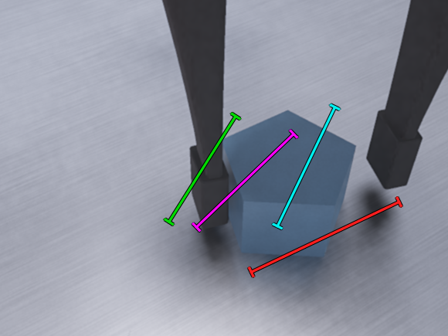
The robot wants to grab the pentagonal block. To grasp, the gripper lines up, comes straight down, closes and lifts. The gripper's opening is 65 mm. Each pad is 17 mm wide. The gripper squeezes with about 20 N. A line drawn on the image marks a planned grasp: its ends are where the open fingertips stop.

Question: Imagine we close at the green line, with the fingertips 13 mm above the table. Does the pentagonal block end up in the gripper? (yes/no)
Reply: no
